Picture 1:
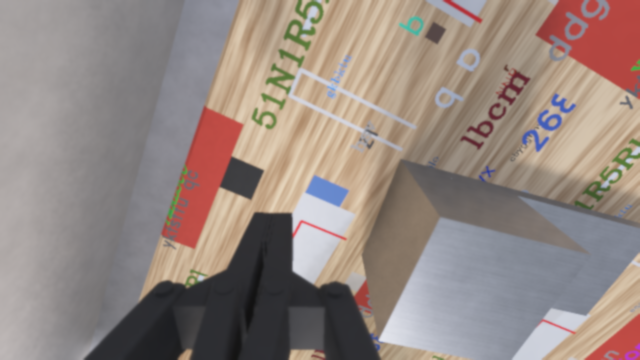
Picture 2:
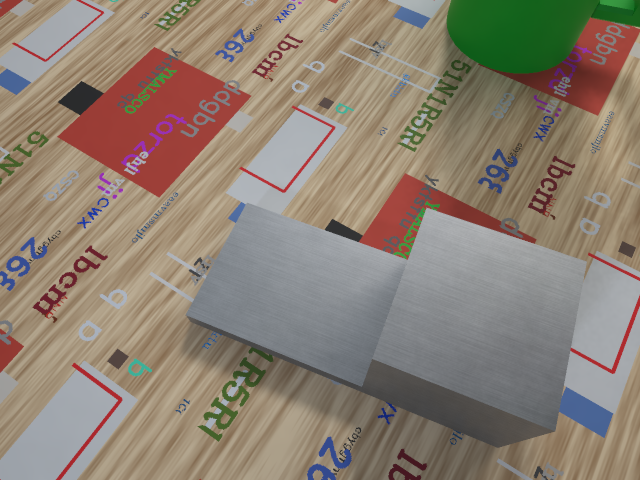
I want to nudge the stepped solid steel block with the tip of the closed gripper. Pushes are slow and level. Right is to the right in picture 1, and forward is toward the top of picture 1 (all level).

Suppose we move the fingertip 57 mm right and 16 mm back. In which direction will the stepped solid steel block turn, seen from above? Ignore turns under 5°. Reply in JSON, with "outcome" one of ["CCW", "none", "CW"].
{"outcome": "none"}

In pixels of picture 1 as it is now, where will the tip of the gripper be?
(416, 262)

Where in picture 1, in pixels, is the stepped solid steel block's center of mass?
(472, 255)

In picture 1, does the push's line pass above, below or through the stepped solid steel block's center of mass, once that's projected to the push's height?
Through it

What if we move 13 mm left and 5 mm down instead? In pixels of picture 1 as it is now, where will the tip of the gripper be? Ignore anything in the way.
(244, 222)

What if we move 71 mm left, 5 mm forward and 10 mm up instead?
(65, 232)

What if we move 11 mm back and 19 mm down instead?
(280, 227)

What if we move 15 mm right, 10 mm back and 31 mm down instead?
(314, 212)
